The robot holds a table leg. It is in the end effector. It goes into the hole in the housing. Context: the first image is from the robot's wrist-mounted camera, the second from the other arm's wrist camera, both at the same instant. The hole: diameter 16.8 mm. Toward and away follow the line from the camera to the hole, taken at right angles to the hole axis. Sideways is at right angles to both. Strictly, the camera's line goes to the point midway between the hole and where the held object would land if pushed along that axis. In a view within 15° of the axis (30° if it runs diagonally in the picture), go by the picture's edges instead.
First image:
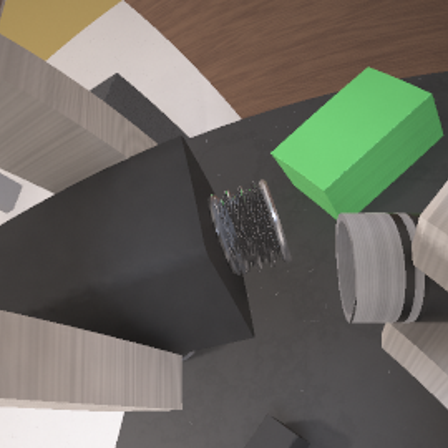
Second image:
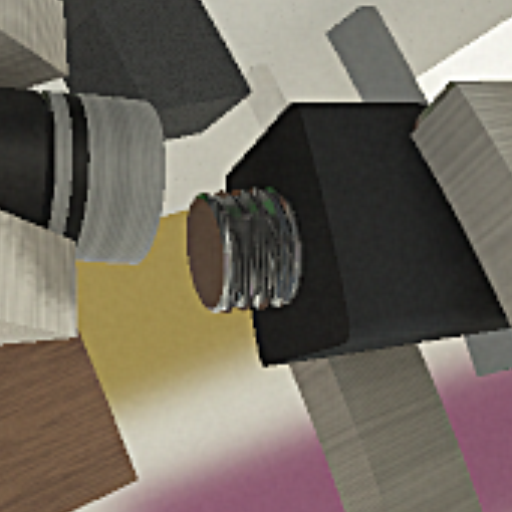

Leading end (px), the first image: (279, 220)
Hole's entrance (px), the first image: (345, 268)
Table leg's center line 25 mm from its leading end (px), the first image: (152, 259)
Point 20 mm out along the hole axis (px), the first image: (238, 273)
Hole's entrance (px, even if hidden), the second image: (136, 182)
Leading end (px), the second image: (204, 253)
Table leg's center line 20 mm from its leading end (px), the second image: (337, 240)
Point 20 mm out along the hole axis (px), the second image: (283, 199)
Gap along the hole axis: 11.3 mm
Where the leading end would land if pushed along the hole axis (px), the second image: (121, 247)
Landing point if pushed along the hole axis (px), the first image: (341, 217)

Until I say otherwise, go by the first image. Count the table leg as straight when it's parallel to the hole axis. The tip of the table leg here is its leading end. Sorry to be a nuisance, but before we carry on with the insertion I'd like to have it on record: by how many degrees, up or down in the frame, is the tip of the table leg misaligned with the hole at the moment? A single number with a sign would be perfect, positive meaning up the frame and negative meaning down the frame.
+11°

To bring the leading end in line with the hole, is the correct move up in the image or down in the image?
Down

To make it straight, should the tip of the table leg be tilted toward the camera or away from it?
The tip should be tilted 3° away from the camera.

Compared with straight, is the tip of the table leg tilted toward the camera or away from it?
The tip is tilted 3° toward the camera.
